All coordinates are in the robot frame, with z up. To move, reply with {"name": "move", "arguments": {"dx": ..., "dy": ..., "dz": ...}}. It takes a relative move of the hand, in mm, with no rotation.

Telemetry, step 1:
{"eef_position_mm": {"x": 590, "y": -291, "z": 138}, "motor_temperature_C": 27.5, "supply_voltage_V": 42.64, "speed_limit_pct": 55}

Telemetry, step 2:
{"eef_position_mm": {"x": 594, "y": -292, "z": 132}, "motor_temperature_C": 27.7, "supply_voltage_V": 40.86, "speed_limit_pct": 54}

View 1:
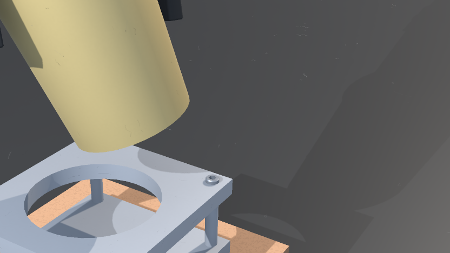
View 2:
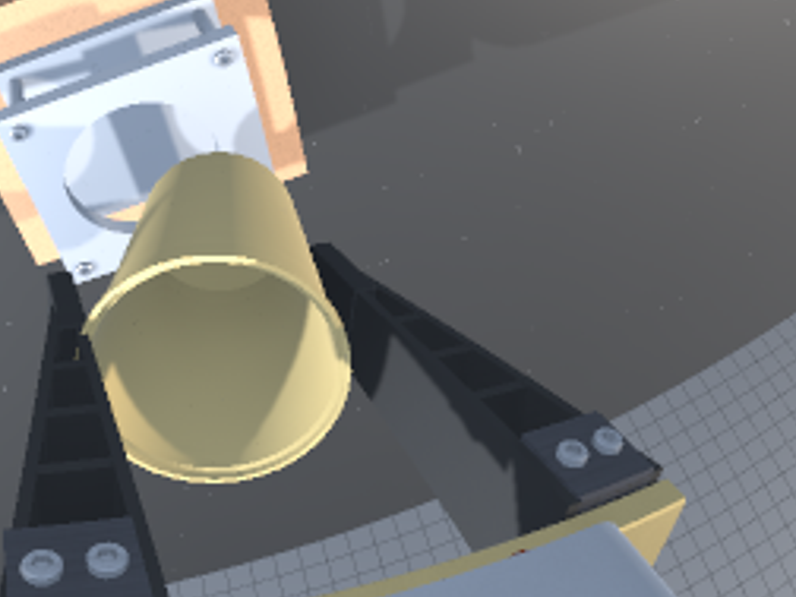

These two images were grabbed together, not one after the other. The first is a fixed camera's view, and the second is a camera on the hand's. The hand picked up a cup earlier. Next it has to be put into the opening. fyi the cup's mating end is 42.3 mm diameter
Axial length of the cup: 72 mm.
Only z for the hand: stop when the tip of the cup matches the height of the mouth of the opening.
{"name": "move", "arguments": {"dx": 0, "dy": 0, "dz": -26}}
